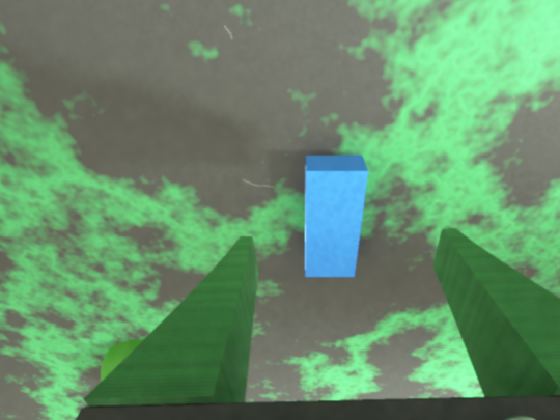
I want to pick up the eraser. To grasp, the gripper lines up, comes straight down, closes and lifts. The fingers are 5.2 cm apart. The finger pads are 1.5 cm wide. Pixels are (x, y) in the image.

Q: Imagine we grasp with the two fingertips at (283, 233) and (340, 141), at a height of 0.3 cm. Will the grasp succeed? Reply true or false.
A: false
